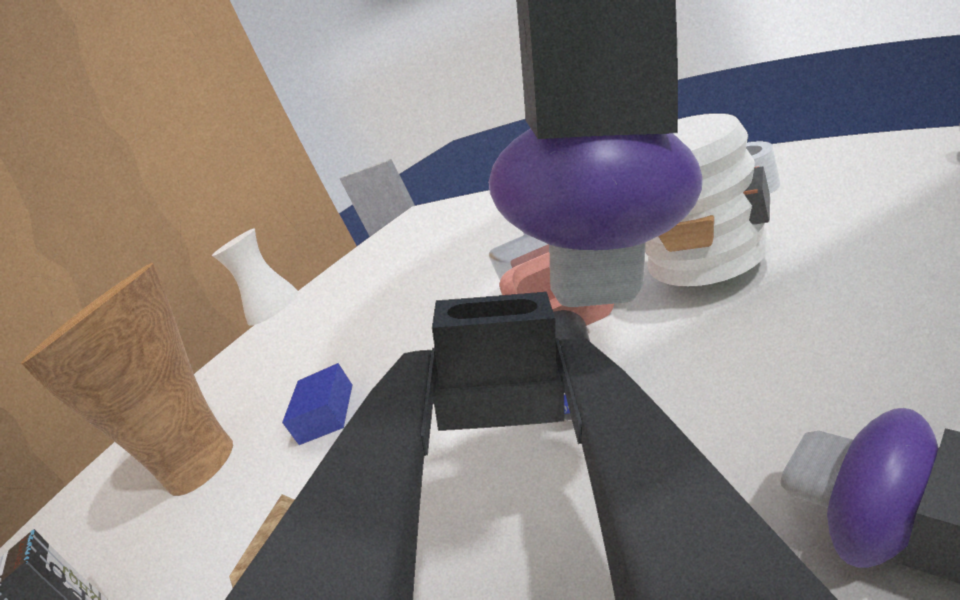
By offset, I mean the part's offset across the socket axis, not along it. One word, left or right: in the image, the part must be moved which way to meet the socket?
left
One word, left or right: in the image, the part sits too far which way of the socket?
right
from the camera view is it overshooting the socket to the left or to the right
to the right
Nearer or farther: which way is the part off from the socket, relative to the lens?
Nearer
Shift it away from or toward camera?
Away
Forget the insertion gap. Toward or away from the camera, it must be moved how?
Away from the camera
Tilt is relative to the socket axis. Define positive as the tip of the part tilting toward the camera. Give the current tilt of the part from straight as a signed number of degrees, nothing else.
-3
